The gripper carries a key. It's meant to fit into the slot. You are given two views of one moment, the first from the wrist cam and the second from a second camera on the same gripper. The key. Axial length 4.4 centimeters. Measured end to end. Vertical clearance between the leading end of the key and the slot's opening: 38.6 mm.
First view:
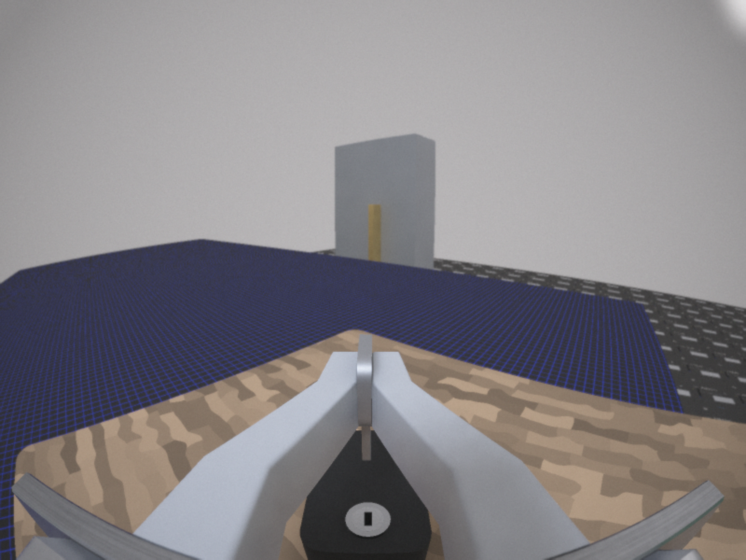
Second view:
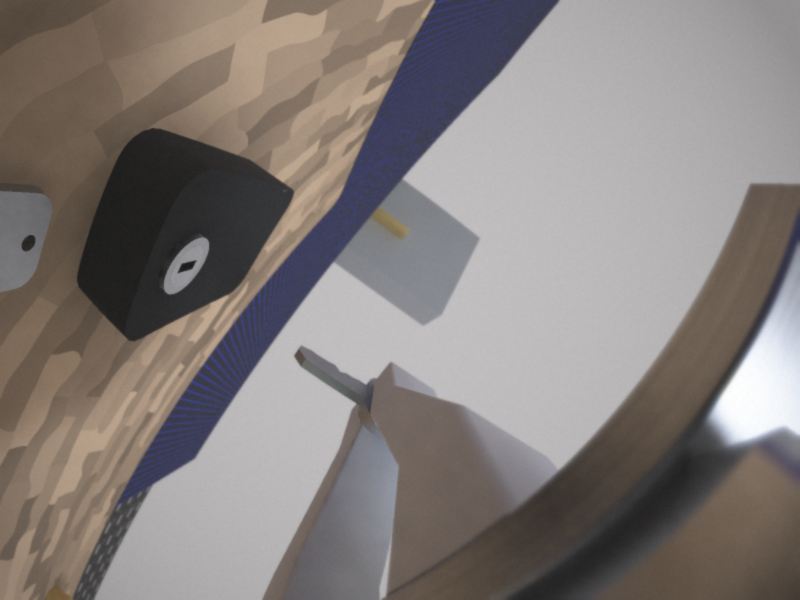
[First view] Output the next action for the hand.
It's lined up and straight, so guide it straight in.
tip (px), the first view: (366, 458)
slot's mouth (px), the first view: (367, 518)
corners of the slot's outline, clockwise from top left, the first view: (364, 511), (371, 511), (371, 526), (363, 526)
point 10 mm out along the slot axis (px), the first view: (367, 505)
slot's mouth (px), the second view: (187, 266)
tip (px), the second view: (297, 350)
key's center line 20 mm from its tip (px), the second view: (360, 393)
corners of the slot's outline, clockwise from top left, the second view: (181, 263), (196, 259), (192, 269), (176, 273)
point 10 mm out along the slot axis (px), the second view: (212, 287)
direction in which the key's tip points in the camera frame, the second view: [-0.80, -0.58, -0.14]
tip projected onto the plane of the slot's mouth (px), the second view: (187, 265)
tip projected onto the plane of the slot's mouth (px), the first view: (367, 518)
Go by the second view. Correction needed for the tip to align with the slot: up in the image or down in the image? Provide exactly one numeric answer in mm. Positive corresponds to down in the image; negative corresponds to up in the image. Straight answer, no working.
0.2
